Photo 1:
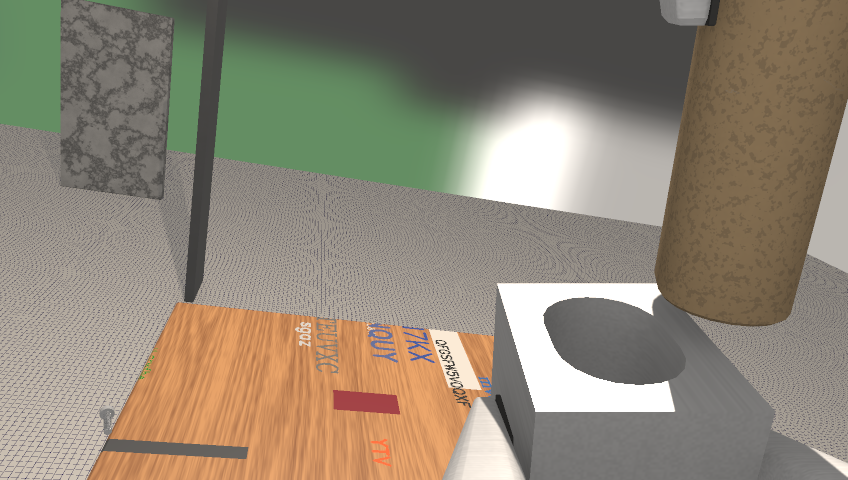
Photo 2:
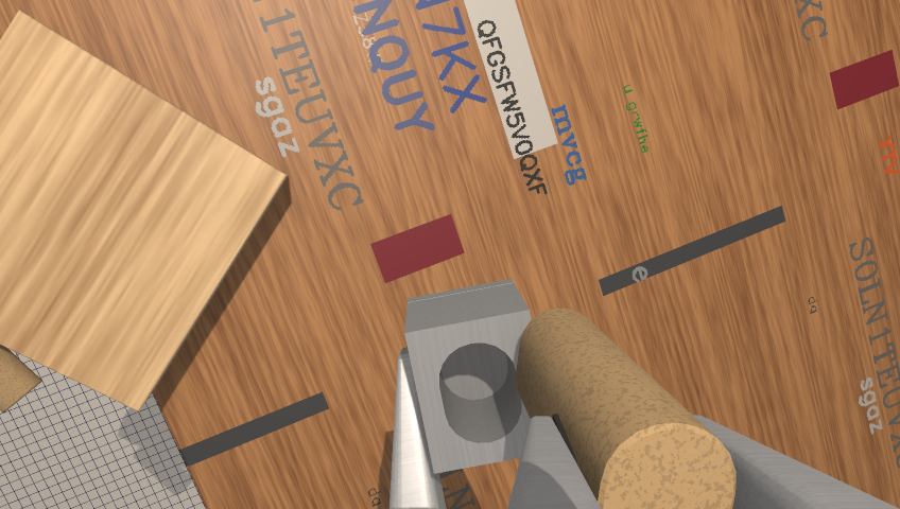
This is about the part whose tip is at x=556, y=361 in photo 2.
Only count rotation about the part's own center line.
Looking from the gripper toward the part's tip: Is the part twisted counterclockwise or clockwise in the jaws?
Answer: Clockwise
